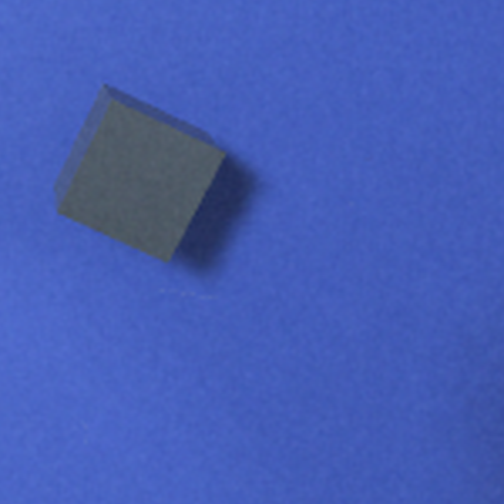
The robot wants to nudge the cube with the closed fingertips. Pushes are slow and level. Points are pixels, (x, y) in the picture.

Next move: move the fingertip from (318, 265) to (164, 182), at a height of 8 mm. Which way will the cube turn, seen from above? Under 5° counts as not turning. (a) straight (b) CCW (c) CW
a

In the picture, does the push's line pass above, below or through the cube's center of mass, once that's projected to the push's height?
Through it

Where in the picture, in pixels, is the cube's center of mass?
(134, 169)
